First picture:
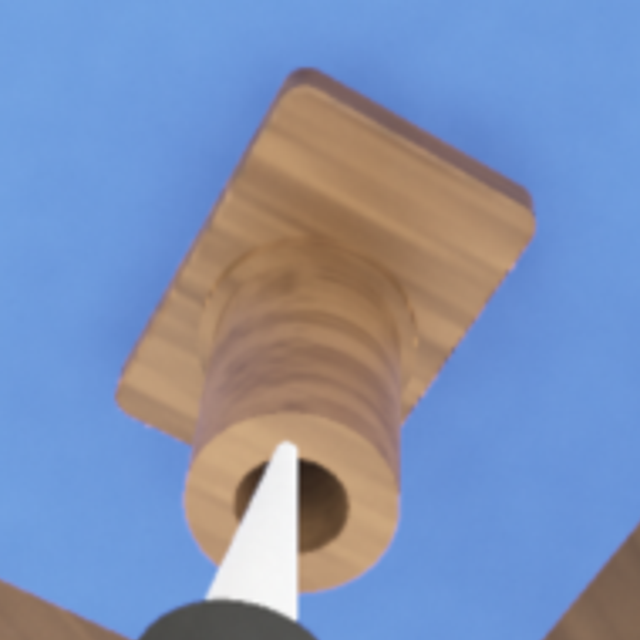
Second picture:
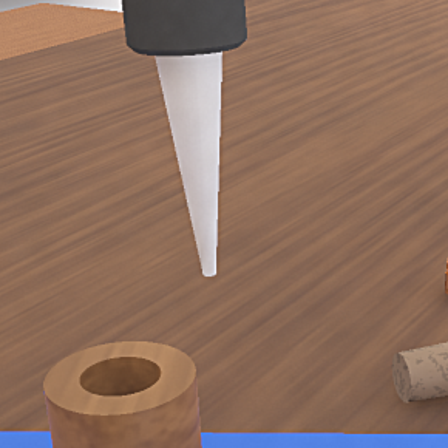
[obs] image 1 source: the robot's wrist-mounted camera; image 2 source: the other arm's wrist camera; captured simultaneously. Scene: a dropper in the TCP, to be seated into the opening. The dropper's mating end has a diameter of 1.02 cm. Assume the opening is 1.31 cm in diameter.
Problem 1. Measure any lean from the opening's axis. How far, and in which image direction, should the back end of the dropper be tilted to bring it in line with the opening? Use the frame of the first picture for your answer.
4° to the right

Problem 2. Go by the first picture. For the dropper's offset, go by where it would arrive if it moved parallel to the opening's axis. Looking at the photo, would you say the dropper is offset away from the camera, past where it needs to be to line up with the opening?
No

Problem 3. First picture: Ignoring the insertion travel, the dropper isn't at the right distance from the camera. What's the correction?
Move it farther from the camera.
